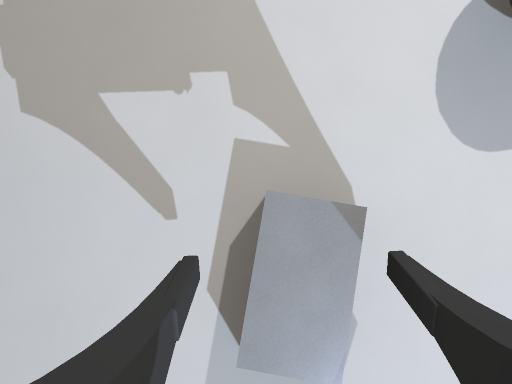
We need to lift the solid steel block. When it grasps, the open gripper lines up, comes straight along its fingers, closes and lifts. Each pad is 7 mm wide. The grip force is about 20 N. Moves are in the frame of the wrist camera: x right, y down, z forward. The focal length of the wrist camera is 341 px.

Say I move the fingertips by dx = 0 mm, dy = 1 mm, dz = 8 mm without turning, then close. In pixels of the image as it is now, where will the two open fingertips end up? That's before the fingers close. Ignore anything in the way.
(202, 264) and (378, 260)

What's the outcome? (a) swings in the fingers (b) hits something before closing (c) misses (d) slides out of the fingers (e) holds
e

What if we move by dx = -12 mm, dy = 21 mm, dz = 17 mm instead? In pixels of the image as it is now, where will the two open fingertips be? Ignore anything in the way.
(176, 310) and (341, 306)

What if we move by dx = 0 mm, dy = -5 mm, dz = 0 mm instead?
(199, 254) and (386, 249)
